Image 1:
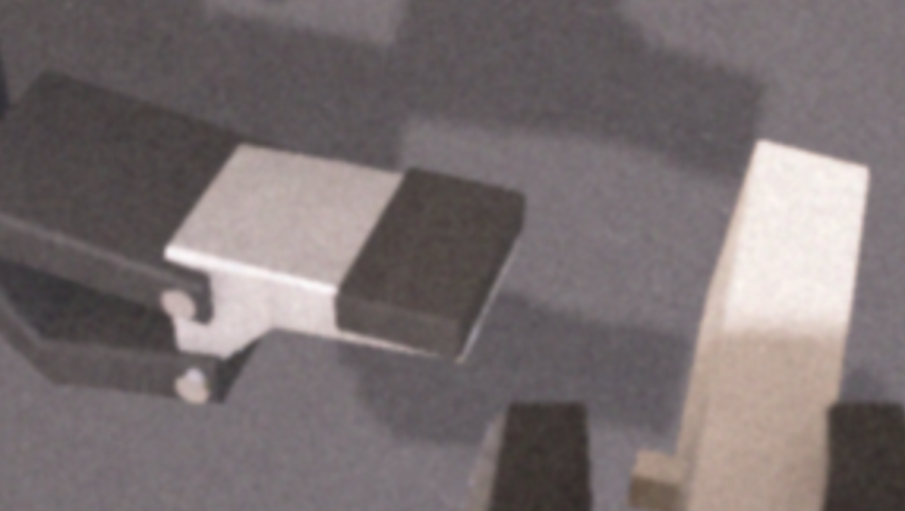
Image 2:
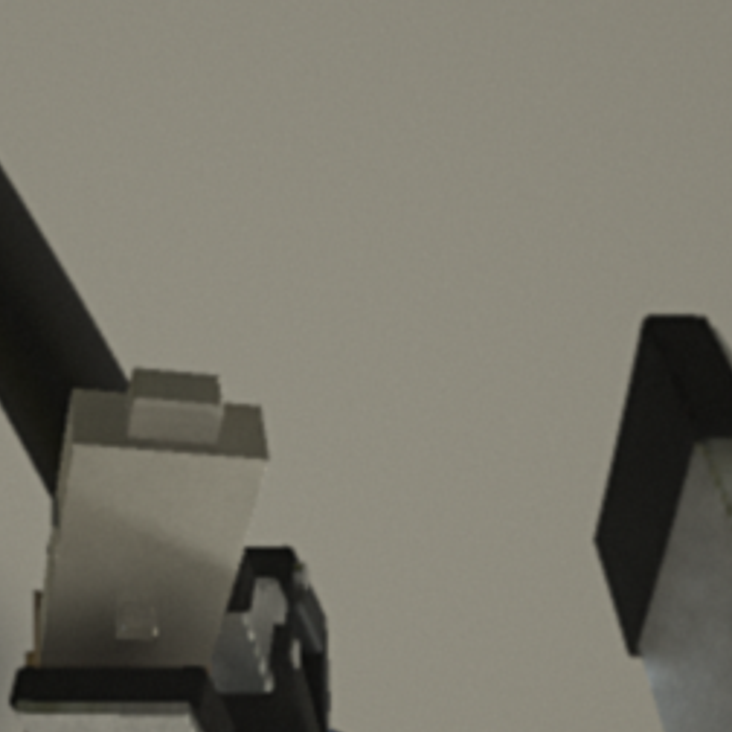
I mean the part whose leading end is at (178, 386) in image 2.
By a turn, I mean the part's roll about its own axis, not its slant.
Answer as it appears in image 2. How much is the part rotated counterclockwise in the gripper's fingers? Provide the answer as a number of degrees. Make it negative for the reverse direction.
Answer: 11
